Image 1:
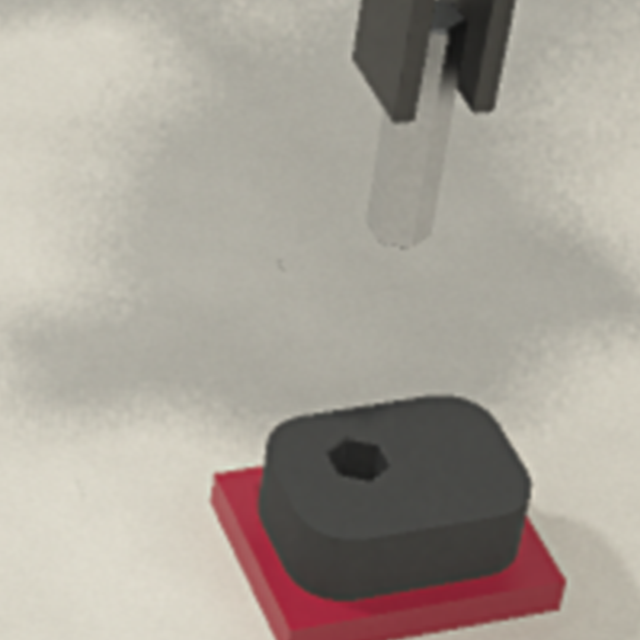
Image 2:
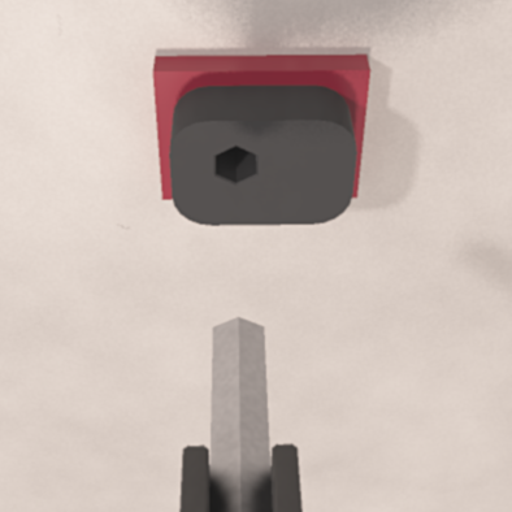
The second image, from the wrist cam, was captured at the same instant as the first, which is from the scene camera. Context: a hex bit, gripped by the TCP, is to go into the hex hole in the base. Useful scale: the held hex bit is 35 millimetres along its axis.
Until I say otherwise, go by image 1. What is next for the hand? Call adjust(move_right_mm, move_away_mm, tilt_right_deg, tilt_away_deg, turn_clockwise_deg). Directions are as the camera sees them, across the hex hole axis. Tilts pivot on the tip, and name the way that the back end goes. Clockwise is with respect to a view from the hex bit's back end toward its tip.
adjust(0.0, 0.0, 0, 0, 0)
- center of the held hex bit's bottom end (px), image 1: (398, 231)
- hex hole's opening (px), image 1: (359, 458)
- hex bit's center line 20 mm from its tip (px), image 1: (417, 110)
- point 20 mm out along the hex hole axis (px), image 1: (377, 353)
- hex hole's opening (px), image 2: (236, 165)
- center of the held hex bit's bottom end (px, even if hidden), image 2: (238, 334)
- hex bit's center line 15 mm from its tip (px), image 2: (239, 418)
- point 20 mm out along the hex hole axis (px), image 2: (237, 237)
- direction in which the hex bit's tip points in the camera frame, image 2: [-0.02, -0.58, 0.82]
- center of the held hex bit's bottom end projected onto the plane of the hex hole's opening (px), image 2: (236, 165)
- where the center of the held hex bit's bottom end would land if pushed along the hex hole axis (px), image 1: (359, 458)
